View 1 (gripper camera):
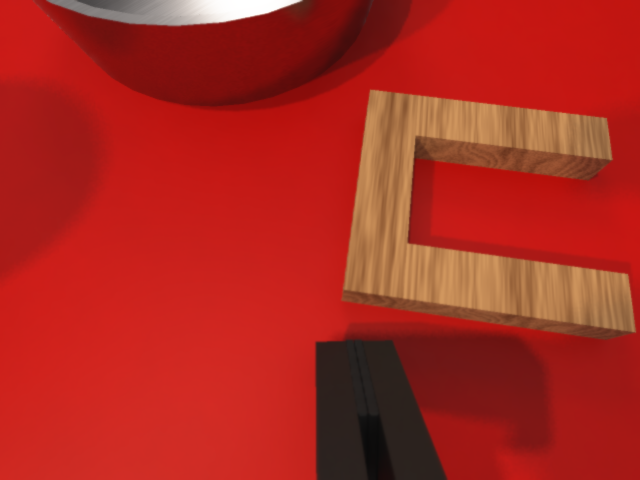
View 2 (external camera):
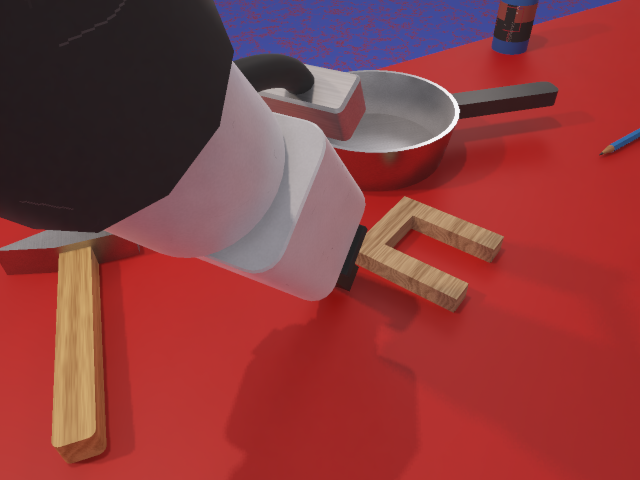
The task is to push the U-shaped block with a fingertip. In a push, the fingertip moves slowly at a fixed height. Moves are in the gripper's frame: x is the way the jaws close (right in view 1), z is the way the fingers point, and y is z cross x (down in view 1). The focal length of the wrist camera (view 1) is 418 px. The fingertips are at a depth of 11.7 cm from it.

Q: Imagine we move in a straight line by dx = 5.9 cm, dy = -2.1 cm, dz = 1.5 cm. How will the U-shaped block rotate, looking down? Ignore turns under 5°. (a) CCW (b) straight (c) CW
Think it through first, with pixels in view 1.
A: The push goes from (353, 367) to (541, 274).
In view 1, it goes mostly right.
The center of mass is at (460, 203).
The push's line passes below the center of mass.
Pushing right, below the center of mass, turns it counterclockwise.
Answer: a
